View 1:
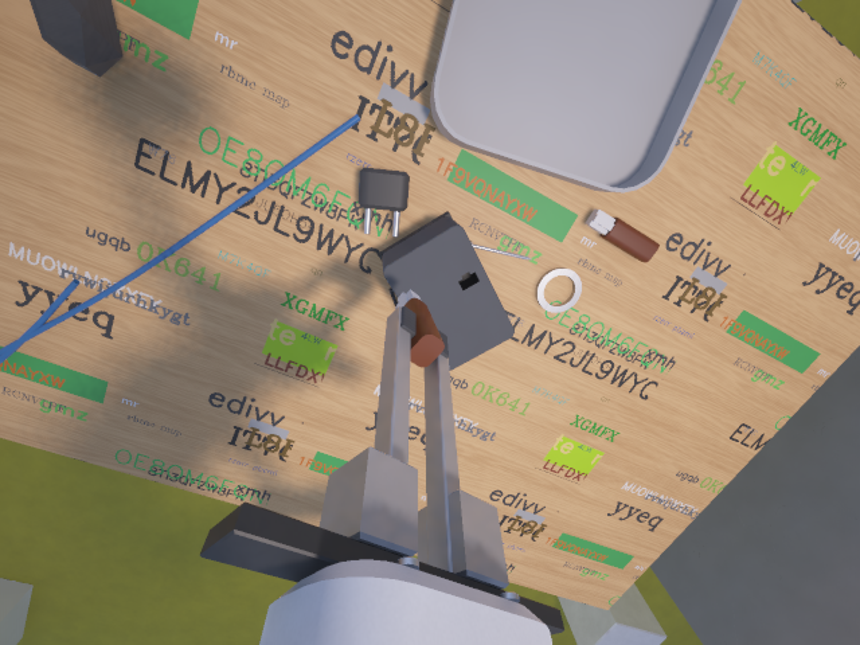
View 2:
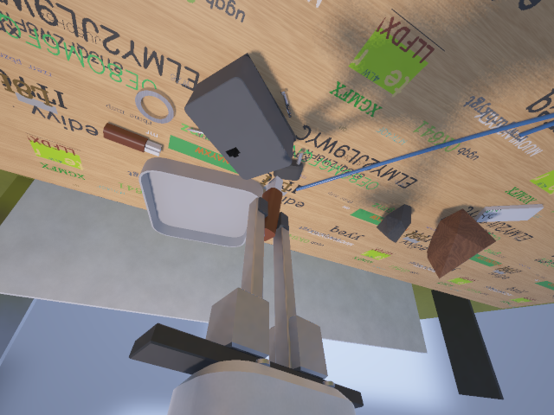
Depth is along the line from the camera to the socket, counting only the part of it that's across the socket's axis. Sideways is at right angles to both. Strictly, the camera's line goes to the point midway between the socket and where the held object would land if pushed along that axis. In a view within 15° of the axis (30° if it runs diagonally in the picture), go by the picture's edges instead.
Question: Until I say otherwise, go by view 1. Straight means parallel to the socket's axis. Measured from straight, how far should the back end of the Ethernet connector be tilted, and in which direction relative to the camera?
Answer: 4°, toward the camera
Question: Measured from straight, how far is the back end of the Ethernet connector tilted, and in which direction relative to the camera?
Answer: 4°, away from the camera
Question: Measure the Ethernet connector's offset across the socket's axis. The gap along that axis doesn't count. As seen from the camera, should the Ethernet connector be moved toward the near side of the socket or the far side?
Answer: far
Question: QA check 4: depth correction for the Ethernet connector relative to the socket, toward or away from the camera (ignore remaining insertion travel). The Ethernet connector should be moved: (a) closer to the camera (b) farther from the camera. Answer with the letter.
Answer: b
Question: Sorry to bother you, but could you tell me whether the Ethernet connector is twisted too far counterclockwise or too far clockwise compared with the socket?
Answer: Counterclockwise
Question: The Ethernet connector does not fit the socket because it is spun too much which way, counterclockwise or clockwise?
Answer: counterclockwise
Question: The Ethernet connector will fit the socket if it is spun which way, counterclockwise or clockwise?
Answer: clockwise
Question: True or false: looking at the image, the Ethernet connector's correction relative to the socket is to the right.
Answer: True
